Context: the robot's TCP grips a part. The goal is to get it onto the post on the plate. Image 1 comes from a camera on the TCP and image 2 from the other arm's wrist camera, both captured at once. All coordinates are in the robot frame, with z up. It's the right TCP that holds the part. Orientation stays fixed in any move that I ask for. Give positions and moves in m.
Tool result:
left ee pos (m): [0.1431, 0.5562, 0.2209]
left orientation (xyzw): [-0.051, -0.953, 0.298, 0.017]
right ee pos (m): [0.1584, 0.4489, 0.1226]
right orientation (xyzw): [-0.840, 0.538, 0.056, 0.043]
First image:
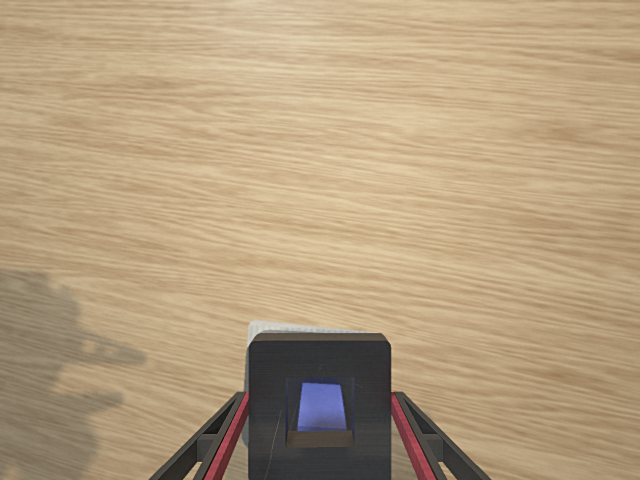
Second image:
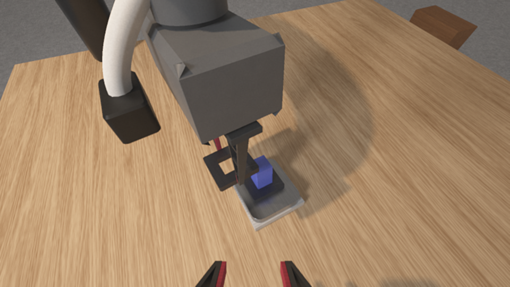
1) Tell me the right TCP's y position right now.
0.4489

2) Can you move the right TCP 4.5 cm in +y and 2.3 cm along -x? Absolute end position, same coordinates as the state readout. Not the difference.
[0.1354, 0.4939, 0.1226]
